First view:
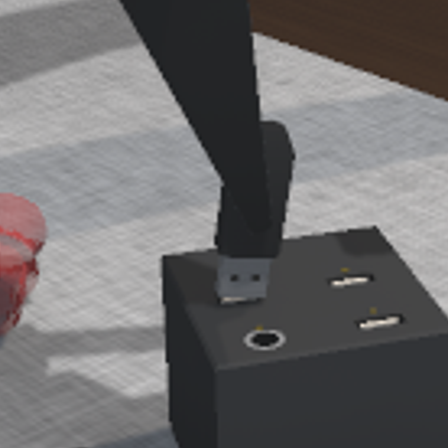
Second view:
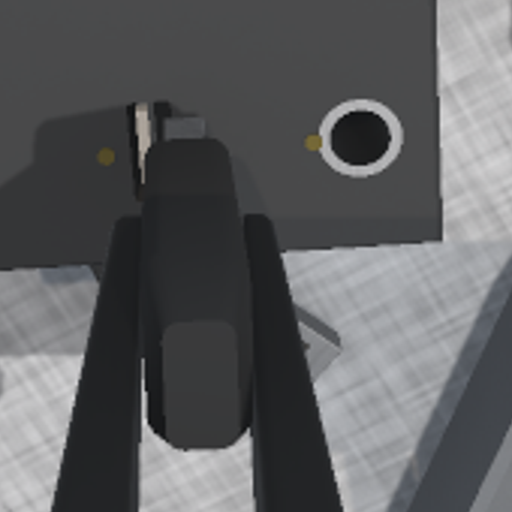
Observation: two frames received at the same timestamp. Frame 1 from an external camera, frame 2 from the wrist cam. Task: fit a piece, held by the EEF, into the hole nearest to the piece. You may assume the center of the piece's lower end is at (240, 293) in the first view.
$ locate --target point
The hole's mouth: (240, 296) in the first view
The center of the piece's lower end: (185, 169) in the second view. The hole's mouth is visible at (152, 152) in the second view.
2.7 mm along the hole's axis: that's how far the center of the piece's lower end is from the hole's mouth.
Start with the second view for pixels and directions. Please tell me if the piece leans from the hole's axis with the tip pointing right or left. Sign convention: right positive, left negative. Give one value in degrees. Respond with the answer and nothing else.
-1
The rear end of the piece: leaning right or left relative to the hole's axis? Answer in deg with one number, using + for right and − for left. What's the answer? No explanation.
1
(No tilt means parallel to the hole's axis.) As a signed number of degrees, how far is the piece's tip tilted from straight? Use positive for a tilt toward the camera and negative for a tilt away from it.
-9°
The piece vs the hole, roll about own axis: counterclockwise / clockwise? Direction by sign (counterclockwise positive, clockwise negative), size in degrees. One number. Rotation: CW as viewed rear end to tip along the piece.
-2
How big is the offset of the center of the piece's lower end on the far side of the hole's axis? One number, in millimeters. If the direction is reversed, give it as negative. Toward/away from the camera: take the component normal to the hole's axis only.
0.6
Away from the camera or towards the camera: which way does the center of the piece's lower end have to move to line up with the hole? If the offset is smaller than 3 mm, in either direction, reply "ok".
ok
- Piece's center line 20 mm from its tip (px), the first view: (250, 221)
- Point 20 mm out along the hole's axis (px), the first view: (238, 224)
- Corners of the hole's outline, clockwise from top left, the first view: (214, 295), (262, 288), (267, 296), (219, 304)
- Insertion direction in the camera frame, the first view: [-0.01, 0.91, 0.41]
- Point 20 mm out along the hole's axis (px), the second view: (147, 252)
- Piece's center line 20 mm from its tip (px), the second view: (191, 244)
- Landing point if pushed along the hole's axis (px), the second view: (185, 157)
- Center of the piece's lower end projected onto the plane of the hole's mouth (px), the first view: (240, 303)
